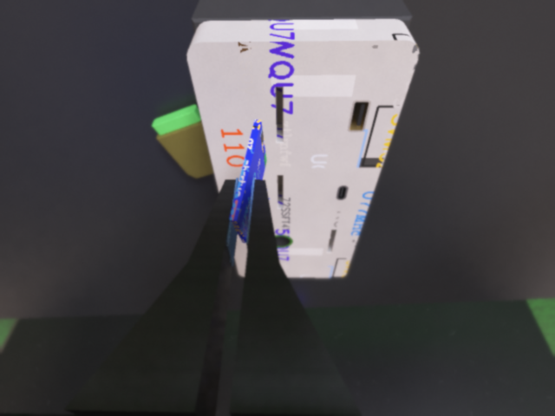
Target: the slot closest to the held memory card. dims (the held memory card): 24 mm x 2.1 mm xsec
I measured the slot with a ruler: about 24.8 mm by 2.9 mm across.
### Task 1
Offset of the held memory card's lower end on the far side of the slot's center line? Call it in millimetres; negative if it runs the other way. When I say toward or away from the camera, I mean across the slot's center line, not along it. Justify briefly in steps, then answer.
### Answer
Leading end at x=261, y=141, slot at x=279, y=116
Gap along the axis ≈ 20.7 mm
Pushed straight in, it lands at x=264, y=105
Its miss has a component of 10.5 px to the near side
Scale that way ≈ 2.28 px/mm
Offset = 10.5 / 2.28 = 4.6 mm
Answer: -4.6
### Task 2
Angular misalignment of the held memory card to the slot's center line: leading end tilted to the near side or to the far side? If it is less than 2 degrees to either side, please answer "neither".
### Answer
Near side
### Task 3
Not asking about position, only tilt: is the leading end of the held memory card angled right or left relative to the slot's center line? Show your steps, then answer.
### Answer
Leading end at x=261, y=141
30 mm back along its center line: x=241, y=226
If it were straight, that would be at x=256, y=213
The difference has a component of 16.4 px left
At about 3.51 px/mm, that's 16.4 / 3.51 = 4.7 mm
Its rear end leans asin(4.7 / 30) = 9° that way, so its leading end points right
Answer: Right
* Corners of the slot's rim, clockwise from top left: x=275, y=87, x=283, y=87, x=283, y=142, x=276, y=142
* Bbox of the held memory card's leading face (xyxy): [254, 118, 267, 160]
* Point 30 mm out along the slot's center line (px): x=278, y=172
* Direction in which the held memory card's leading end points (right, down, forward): [0.18, -0.92, 0.34]
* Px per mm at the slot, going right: 2.6
